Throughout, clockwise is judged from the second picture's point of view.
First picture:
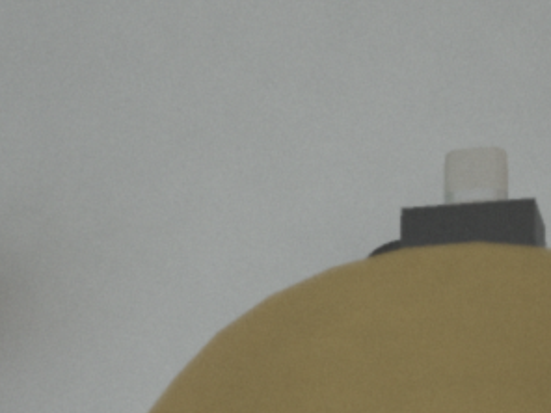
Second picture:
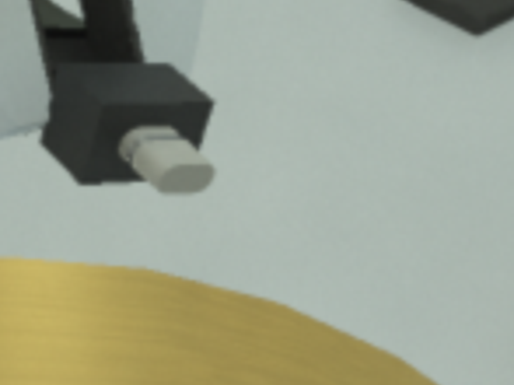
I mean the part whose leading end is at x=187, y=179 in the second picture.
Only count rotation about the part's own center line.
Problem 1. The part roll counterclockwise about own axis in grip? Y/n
no
